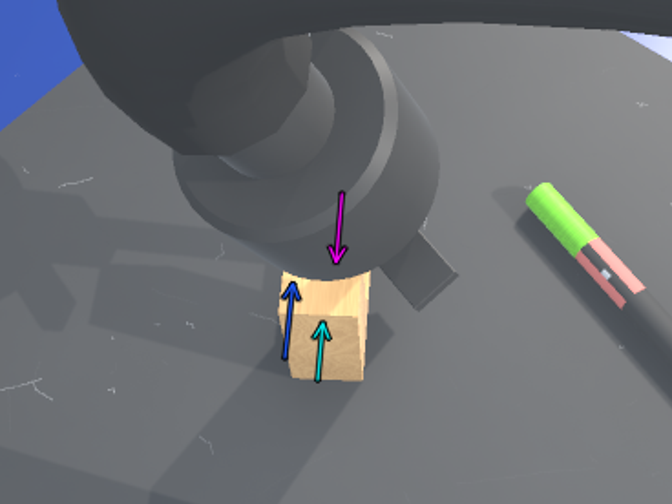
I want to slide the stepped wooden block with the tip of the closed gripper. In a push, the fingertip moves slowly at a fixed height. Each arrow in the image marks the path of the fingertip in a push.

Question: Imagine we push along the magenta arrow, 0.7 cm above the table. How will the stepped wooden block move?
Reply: It slides along with almost no turn.
